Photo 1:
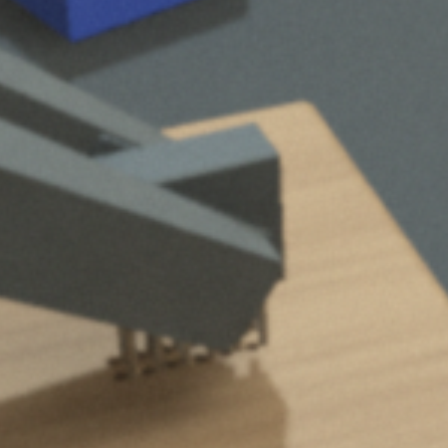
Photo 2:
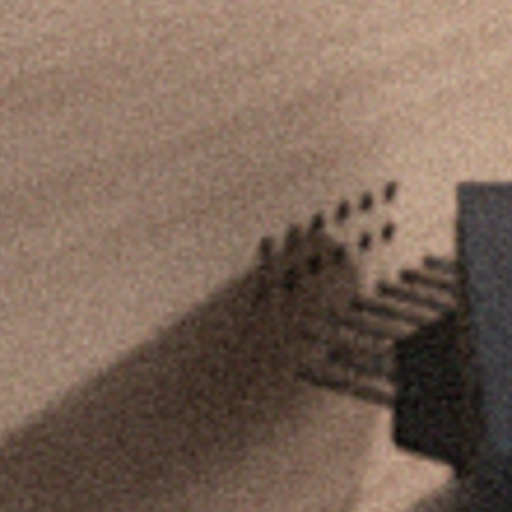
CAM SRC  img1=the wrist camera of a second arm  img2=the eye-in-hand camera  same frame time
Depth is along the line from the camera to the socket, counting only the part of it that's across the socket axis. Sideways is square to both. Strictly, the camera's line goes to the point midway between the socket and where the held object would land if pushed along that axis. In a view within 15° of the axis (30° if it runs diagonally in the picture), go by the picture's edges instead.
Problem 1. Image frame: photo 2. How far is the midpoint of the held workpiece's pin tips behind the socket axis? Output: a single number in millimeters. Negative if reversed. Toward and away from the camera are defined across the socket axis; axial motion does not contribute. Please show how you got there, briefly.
Photo 2: tip at (365, 315), socket at (330, 241)
Photo 1: tip at (194, 352), socket at (182, 353)
Let g be the gap along the axis, d the offset away from photo 2's camera, and s the offset downward in photo 2
s ≈ 3.5 mm
In photo 2 it looks 3.2 mm out along the axis: 0.84 g + 0.54 d - 0.01 s = 3.2
In photo 1 it looks 1.1 mm across the axis (right is positive): 0.99 d - 0.17 s = 1.1
Solving: g = 2.8 mm, d = 1.7 mm
So: 1.7

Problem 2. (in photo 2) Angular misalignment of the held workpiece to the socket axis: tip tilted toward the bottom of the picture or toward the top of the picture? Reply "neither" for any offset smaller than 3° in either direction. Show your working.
Tip at (365, 315)
10 mm back along its center line: (507, 355)
If it were straight, that would be at (507, 357)
The difference has a component of 2.0 px toward the top of the picture
At about 18.27 px/mm, that's 2.0 / 18.27 = 0.1 mm
Its back end leans asin(0.1 / 10) = 1° that way, so its tip points toward the bottom of the picture
So: neither

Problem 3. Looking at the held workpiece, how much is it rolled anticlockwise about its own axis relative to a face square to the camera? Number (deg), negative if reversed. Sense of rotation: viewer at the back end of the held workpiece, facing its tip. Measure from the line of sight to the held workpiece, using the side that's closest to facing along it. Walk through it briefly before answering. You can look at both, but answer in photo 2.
Across its tip, its midline runs from (365, 344) to (366, 286)
Square to the camera, that would run from (357, 345) to (374, 285)
So it's rolled about 27° anticlockwise
So: 27

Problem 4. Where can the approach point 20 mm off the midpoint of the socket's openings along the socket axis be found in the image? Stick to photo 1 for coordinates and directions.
(169, 170)

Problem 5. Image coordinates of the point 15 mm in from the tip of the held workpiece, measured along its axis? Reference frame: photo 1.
(184, 212)

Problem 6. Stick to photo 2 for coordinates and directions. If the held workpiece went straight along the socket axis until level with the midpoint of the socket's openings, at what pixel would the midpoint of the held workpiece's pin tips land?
(328, 303)

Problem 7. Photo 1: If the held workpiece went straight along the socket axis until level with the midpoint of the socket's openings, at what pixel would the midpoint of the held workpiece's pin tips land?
(196, 376)

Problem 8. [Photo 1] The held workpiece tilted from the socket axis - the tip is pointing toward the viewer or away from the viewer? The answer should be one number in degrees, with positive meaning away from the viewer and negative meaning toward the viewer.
-1

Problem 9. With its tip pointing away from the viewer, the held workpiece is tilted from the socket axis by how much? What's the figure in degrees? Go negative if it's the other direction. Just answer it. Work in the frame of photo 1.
-1
